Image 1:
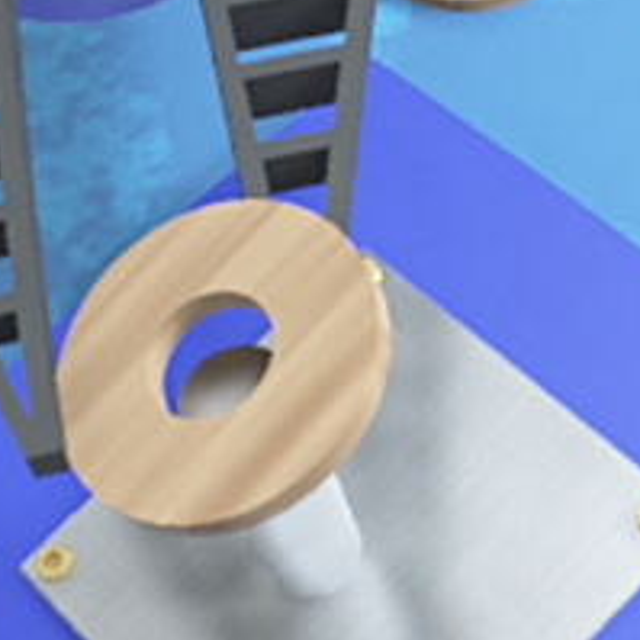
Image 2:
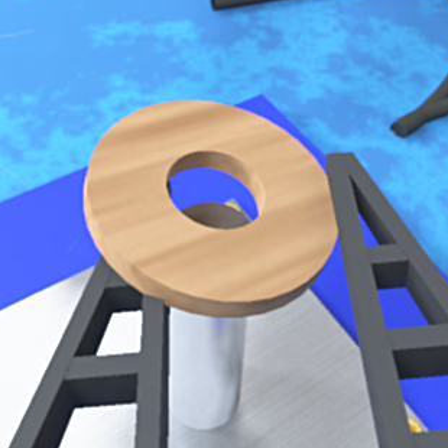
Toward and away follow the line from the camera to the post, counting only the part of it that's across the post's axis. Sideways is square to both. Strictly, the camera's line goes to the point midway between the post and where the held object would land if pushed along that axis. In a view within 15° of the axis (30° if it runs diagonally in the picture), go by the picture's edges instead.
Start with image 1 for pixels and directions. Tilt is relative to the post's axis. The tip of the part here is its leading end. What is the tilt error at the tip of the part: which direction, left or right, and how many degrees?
Right, 11°

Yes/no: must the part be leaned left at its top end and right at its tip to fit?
no
